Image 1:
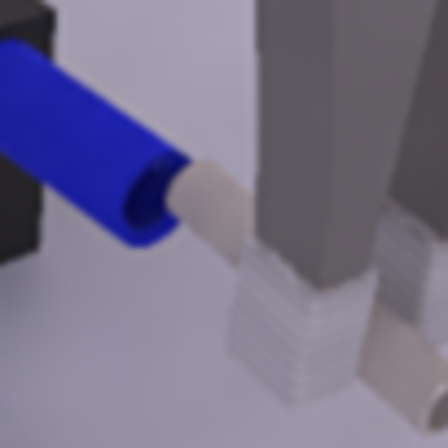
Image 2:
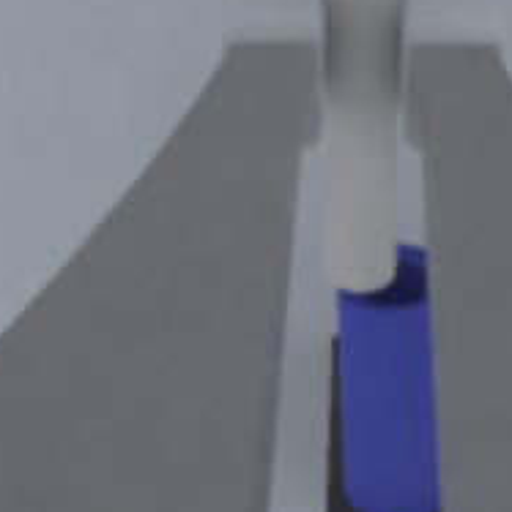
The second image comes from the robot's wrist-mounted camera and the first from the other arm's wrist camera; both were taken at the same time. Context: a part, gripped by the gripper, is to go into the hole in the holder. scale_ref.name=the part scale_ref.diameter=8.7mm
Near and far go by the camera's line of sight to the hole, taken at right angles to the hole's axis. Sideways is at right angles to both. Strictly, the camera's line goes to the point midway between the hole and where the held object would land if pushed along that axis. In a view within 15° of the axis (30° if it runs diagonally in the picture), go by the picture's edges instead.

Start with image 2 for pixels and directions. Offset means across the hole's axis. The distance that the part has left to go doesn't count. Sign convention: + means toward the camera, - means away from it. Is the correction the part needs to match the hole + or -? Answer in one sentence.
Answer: The correction is -.
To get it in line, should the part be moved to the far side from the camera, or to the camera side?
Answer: To the far side from the camera, 1.8 mm.
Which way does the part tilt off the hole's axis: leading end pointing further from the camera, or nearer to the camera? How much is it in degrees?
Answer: 4.1 degrees nearer
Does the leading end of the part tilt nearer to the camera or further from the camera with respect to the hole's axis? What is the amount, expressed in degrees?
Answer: 4.1 degrees nearer
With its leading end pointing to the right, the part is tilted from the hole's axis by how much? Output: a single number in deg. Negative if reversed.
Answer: -2.4
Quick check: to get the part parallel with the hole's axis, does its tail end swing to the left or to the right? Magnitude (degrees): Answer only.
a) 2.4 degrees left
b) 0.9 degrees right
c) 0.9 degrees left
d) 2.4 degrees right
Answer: a
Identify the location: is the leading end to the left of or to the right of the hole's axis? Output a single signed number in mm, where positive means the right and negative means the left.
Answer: -4.2
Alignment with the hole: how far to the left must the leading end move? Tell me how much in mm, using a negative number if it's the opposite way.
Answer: -4.2
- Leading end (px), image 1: (194, 187)
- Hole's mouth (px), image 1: (156, 200)
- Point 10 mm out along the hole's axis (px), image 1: (206, 236)
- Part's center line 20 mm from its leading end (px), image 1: (291, 272)
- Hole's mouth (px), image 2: (393, 277)
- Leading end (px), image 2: (359, 271)
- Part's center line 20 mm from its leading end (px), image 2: (361, 127)
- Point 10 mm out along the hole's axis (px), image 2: (391, 211)
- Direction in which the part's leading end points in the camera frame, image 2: [-0.01, 0.92, 0.38]
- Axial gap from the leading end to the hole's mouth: 2.5 mm
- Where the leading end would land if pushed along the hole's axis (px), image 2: (359, 287)
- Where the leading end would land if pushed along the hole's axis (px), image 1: (181, 179)
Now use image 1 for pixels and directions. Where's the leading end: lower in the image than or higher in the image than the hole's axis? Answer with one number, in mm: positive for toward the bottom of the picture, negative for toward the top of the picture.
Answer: -4.2
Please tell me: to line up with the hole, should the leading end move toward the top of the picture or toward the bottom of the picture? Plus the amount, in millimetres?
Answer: 4.2 mm down
